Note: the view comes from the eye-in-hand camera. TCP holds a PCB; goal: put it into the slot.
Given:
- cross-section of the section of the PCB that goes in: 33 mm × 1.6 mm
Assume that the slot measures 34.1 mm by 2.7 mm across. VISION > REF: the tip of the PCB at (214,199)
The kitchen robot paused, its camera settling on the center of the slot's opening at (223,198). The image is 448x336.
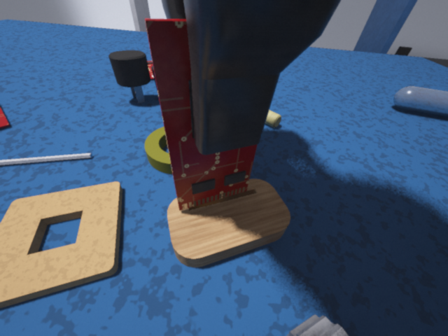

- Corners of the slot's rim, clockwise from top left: (187,205), (254,188), (256,192), (189,209)
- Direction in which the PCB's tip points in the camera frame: [-0.06, 0.72, 0.69]
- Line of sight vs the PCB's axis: 36 degrees
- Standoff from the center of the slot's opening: 1.8 mm
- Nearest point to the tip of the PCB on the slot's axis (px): (224,196)
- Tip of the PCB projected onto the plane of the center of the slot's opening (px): (214,201)

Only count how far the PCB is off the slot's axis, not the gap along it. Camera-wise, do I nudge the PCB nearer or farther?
farther

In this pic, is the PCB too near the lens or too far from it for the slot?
Too near

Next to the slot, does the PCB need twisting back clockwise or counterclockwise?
clockwise

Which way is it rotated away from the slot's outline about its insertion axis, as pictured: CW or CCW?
CCW
